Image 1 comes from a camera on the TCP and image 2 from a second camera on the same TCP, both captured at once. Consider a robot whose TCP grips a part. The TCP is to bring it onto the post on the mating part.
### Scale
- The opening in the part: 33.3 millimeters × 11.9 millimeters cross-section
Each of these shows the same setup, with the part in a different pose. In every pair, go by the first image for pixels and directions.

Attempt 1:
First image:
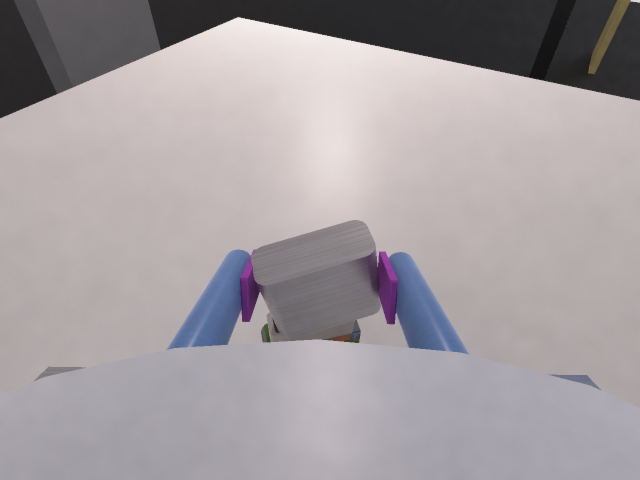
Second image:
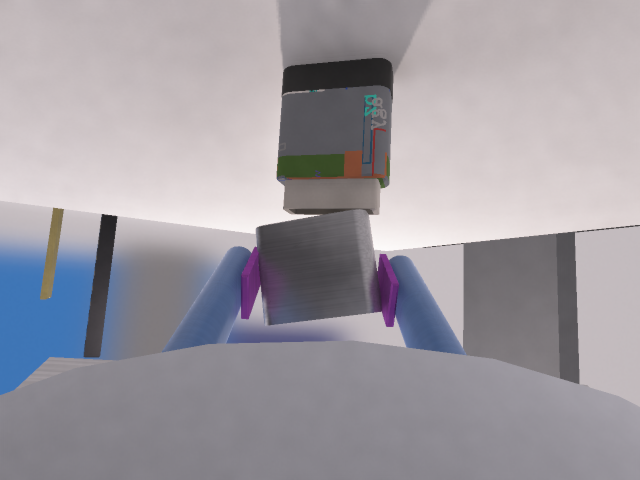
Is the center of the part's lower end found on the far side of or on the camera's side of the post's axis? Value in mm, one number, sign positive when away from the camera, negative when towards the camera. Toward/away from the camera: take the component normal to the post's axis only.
0.6
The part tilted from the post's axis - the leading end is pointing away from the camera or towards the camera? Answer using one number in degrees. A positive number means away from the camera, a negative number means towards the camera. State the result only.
3
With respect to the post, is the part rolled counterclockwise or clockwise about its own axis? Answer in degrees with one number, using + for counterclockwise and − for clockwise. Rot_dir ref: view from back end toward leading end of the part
-1
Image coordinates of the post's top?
(310, 315)
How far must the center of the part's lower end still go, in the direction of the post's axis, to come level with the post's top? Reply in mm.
3.7 mm

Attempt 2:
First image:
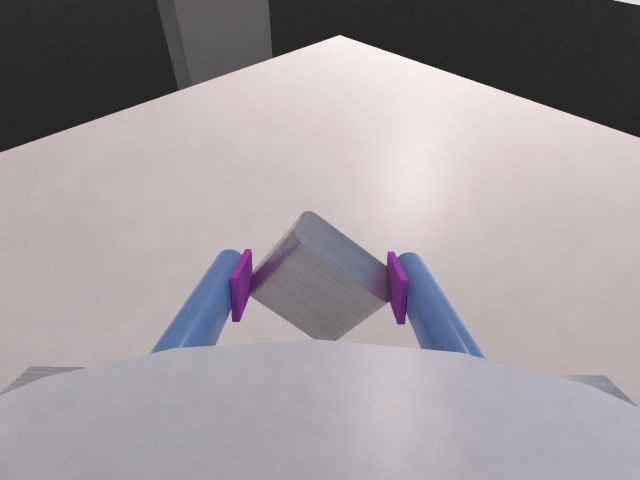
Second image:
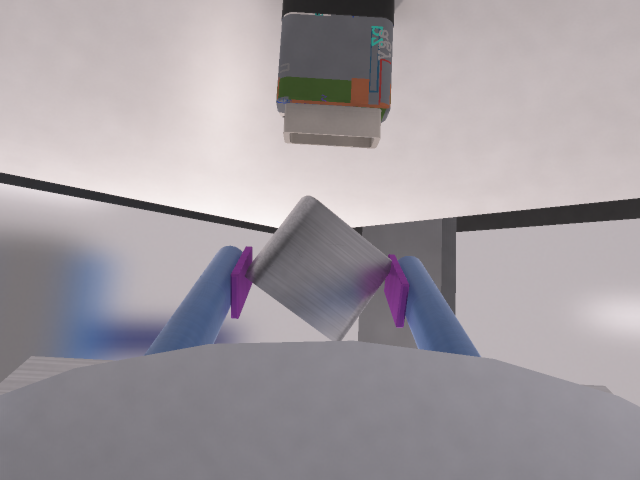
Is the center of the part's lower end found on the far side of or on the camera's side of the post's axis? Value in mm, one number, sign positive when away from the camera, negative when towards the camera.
5.0
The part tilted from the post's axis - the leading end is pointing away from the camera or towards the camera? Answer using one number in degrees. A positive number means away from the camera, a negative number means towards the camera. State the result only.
3
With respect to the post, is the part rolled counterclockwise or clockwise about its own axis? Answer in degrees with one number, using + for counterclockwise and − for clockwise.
-16
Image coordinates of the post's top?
(314, 358)
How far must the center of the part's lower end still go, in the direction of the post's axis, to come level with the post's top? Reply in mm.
29.2 mm
